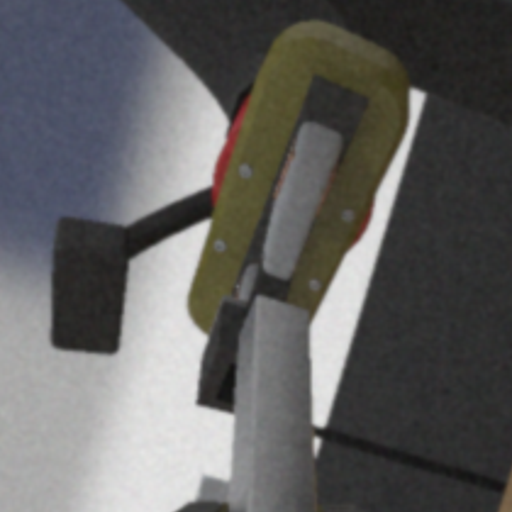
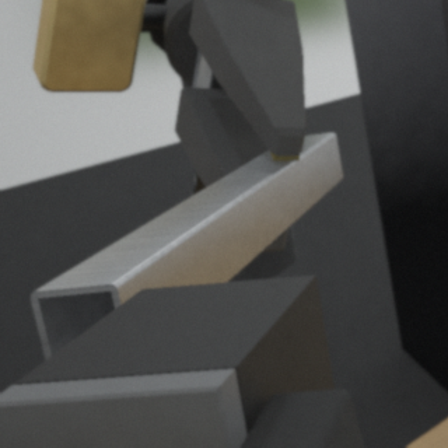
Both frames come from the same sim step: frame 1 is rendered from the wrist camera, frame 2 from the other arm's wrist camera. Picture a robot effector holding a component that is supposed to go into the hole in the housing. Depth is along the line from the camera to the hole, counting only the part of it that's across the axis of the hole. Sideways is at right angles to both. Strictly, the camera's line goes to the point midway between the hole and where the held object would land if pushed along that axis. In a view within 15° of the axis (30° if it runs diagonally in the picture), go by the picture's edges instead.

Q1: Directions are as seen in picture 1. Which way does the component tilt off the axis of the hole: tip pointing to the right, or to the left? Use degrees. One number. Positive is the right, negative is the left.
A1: 0.0
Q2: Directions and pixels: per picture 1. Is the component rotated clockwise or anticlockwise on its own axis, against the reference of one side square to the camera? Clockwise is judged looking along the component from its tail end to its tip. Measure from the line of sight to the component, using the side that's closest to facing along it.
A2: clockwise
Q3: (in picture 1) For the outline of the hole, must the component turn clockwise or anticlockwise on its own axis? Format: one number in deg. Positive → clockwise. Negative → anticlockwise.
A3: -1.2
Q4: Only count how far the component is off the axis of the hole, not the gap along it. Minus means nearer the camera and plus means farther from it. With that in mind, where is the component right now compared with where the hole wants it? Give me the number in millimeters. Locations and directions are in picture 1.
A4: -31.1 mm
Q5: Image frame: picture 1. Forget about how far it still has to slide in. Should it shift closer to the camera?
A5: No
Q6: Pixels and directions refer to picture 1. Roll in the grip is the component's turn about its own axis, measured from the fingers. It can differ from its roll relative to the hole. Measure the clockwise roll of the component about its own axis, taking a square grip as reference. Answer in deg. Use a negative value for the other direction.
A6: 20.1
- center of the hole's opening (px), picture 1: (247, 388)
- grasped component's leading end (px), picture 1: (274, 324)
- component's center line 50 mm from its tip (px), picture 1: (271, 468)
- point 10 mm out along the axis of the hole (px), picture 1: (246, 411)
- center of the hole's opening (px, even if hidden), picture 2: (245, 362)
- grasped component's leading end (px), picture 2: (82, 330)
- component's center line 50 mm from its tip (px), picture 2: (248, 208)
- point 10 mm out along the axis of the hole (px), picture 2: (278, 323)
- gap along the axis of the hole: 8.0 mm
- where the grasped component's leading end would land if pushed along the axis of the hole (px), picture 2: (40, 361)
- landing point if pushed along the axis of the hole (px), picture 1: (274, 306)
